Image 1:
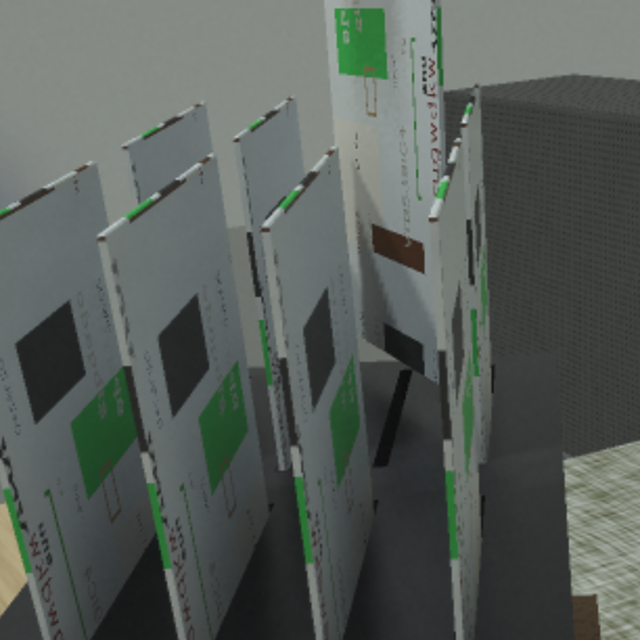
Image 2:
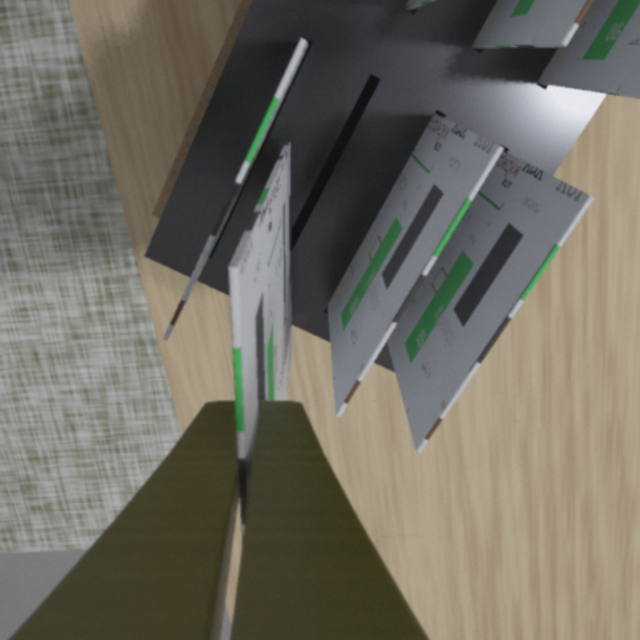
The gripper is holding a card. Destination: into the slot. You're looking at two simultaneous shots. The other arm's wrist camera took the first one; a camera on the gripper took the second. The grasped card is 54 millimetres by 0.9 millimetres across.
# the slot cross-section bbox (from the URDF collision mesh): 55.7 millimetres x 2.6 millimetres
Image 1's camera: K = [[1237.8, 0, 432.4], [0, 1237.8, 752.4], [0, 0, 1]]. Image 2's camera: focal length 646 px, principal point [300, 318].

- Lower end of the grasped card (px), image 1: [396, 358]
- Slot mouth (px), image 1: [394, 413]
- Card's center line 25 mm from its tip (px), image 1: [389, 222]
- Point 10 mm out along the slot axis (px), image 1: [390, 360]
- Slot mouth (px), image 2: [318, 187]
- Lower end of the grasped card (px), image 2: [289, 257]
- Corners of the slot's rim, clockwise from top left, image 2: [370, 73], [381, 79], [273, 288], [263, 283]
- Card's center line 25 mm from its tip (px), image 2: [281, 295]
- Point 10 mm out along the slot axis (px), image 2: [319, 196]
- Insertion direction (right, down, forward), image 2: [0.01, -0.38, 0.92]
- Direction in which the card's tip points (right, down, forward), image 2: [0.05, -0.40, 0.92]
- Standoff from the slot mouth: 5 mm
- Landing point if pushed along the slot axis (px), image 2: [289, 250]
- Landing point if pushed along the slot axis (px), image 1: [398, 385]
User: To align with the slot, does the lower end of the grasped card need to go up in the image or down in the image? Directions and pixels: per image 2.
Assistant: Up
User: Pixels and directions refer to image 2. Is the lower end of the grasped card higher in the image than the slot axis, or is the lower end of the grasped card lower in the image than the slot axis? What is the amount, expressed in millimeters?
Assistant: 16 mm lower
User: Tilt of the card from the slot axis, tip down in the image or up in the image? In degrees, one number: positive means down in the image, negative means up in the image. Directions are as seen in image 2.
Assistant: -1
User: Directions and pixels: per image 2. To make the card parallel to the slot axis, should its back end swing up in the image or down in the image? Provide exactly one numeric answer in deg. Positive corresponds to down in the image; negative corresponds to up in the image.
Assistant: -1
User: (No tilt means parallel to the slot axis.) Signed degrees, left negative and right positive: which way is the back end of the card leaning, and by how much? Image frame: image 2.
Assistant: -2°
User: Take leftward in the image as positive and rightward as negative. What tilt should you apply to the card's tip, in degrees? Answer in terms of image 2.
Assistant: 2°
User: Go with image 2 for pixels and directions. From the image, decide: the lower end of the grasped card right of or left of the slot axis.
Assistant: Left
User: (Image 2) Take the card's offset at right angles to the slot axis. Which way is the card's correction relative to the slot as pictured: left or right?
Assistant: Right
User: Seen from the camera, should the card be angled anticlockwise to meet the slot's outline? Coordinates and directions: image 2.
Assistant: No
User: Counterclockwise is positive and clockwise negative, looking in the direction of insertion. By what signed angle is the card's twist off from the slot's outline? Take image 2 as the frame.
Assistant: +27°
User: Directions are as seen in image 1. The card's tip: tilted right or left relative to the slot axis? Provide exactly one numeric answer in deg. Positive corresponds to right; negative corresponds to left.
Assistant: -2
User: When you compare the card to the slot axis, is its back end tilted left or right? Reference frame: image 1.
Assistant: Right
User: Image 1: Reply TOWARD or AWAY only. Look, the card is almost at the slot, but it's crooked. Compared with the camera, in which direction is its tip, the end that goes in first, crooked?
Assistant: TOWARD
